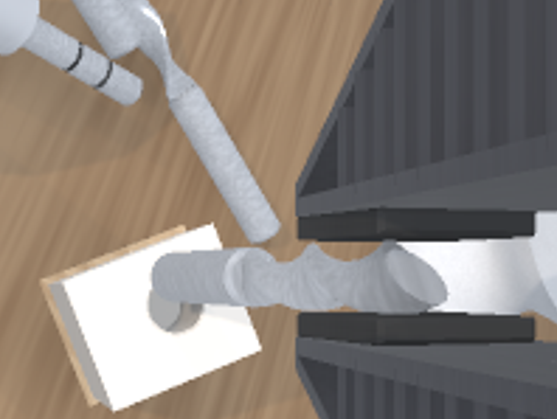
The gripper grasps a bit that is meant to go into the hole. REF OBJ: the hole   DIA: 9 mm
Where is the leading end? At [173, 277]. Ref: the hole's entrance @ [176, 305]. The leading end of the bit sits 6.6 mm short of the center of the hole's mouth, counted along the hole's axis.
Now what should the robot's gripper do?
Swing the bit's tail end 7° left, pivoting on its leading end. Move the bit 1.6 mm right and 4.6 mm down in the image. Then slide it straight in.
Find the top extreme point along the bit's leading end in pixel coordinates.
[173, 257]
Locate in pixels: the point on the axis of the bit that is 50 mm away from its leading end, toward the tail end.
[290, 277]
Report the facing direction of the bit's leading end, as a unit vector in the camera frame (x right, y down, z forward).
[-0.37, 0.00, 0.93]
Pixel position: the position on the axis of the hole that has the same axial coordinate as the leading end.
[183, 305]
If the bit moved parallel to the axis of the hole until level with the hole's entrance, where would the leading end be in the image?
[166, 277]
